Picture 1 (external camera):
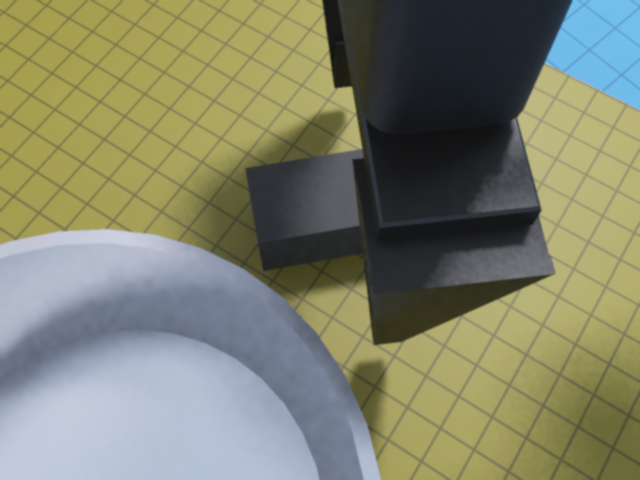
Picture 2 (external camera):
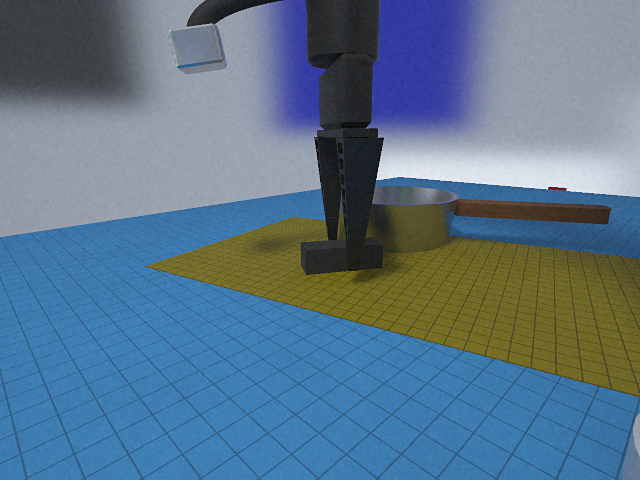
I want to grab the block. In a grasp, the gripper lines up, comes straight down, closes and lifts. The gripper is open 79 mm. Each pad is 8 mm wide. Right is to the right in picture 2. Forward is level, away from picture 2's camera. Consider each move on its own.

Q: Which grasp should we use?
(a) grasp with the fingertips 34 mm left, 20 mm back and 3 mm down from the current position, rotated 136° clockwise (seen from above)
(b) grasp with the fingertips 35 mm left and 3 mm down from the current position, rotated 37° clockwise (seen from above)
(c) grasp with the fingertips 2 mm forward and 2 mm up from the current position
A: (c)

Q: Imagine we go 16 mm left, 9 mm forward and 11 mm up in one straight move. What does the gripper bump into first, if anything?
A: Nothing

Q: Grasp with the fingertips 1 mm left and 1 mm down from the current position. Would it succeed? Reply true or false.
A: true
